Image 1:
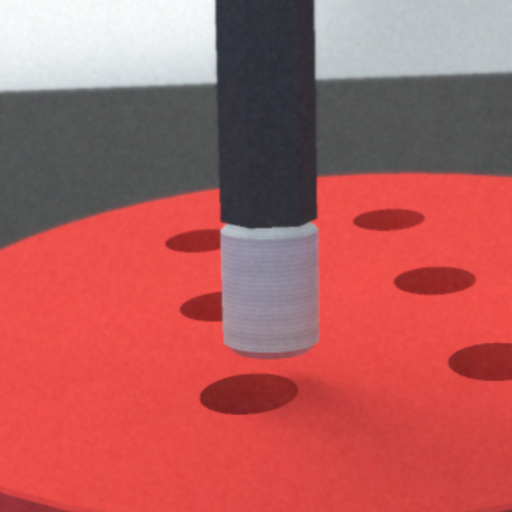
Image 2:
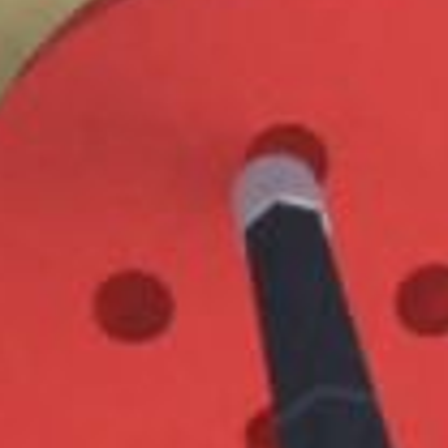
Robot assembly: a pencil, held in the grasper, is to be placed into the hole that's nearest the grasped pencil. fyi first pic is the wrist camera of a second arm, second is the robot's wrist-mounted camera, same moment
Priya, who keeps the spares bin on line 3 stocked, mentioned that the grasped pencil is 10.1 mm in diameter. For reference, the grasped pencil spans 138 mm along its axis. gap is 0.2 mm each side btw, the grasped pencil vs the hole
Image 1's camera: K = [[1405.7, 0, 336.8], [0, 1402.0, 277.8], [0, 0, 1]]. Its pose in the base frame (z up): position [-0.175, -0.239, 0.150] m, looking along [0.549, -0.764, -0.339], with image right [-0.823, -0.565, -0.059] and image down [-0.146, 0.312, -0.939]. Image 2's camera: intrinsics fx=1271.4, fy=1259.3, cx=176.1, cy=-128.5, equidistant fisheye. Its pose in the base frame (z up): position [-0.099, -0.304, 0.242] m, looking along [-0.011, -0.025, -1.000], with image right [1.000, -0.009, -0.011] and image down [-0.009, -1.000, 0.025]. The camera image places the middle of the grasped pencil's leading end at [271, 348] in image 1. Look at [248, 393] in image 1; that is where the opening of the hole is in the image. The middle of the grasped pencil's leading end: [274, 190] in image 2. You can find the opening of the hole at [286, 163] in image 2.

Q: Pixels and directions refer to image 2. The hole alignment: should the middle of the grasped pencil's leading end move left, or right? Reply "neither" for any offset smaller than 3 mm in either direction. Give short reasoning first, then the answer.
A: Leading end at [274, 190], hole at [286, 163]
Gap along the axis ≈ 4.6 mm
Pushed straight in, it lands at [271, 180]
Its miss has a component of 18.6 px left
Scale that way ≈ 8.07 px/mm
Offset = 18.6 / 8.07 = 2.3 mm
Answer: neither
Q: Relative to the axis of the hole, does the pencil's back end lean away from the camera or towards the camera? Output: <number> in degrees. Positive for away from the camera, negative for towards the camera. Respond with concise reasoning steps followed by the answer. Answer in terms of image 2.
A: Leading end at [274, 190]
50 mm back along its center line: [329, 419]
If it were straight, that would be at [312, 350]
The difference has a component of 72.5 px away from the camera
At about 10.39 px/mm, that's 72.5 / 10.39 = 7.0 mm
Its back end leans asin(7.0 / 50) = 8° that way, so its leading end points towards the camera
Answer: 8
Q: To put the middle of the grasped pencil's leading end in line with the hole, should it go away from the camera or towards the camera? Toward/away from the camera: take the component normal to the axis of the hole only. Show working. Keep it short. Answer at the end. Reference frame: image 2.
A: Image 2: leading end at [274, 190], hole at [286, 163]
Image 1: leading end at [271, 348], hole at [248, 393]
Let g be the gap along the axis, d the offset away from image 2's camera, and s the offset to the right in image 2
s ≈ -2.3 mm
In image 2 it looks 2.8 mm out along the axis: 0.26 g + 0.96 d + 0.03 s = 2.8
In image 1 it looks 4.4 mm out along the axis: 0.91 g + 0.37 d + 0.18 s = 4.4
Solving: g = 4.6 mm, d = 1.7 mm
Answer: Towards
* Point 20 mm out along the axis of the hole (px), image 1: [232, 214]
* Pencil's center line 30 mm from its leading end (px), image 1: [266, 62]
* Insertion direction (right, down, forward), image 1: [0.06, 0.94, 0.34]
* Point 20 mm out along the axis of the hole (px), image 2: [300, 209]
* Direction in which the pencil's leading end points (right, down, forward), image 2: [-0.02, -0.16, 0.99]
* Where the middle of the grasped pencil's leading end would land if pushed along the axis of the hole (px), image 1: [274, 388]
